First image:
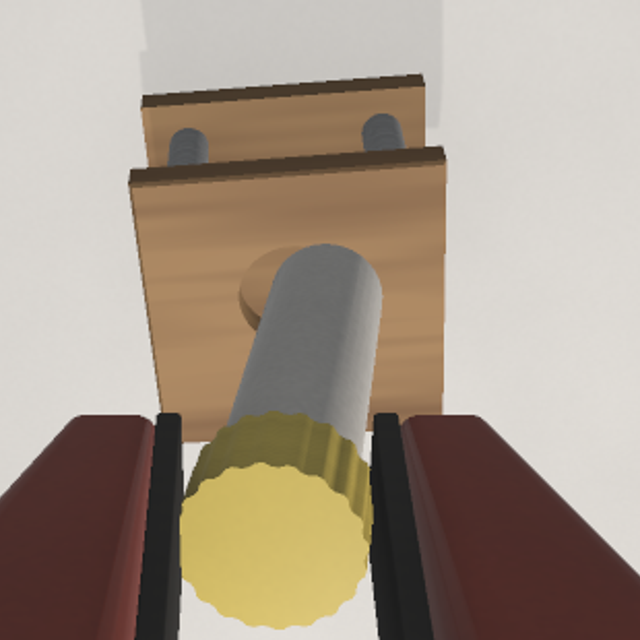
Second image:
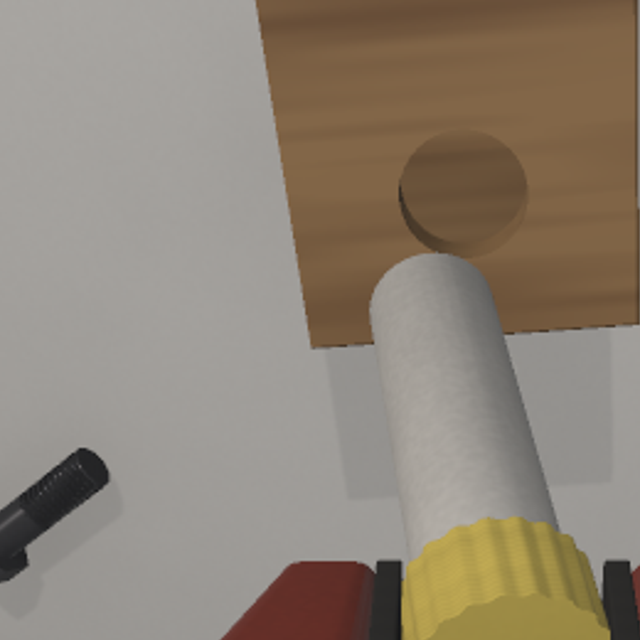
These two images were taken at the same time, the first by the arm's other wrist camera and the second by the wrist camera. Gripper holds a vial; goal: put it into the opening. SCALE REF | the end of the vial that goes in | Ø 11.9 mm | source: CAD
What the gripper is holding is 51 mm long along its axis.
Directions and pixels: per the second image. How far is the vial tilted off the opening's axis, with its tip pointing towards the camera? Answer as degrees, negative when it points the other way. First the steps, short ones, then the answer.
If it were straight, the vial would be seen about 23° from end-on
It's seen about 30° from end-on
Its back end leans 30 - 23 = 7° further from the camera, so its tip points nearer to the camera
Final answer: 7
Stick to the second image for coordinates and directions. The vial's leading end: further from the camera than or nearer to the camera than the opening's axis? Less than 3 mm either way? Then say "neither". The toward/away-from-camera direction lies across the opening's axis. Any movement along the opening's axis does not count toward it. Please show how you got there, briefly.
The second image: tip at (430, 304), opening at (463, 195)
The first image: tip at (327, 293), opening at (293, 296)
Let g be the gap along the axis, d the offset away from the second image's camera, and s the offset to the right in the second image
s ≈ -2.8 mm
In the second image it looks 10.0 mm out along the axis: 0.33 g + 0.94 d + 0.03 s = 10.0
In the first image it looks 0.0 mm out along the axis: 0.48 g - 0.87 d - 0.1 s = 0.0
Solving: g = 11.5 mm, d = 6.7 mm
Final answer: further
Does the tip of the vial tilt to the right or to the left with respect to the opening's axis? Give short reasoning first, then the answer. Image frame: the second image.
Tip at (430, 304)
30 mm back along its center line: (472, 493)
If it were straight, that would be at (421, 458)
The difference has a component of 52.5 px to the right
At about 12.45 px/mm, that's 52.5 / 12.45 = 4.2 mm
Its back end leans asin(4.2 / 30) = 8° that way, so its tip points to the left
Final answer: left
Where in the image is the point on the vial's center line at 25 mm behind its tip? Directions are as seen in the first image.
(304, 396)
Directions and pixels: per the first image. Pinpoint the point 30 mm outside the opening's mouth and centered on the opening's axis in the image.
(301, 443)
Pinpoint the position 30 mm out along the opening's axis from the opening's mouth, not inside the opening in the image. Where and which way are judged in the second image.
(461, 320)
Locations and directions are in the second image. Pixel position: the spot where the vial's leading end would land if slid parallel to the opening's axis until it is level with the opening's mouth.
(433, 259)
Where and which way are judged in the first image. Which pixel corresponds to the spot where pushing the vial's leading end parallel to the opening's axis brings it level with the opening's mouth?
(322, 245)
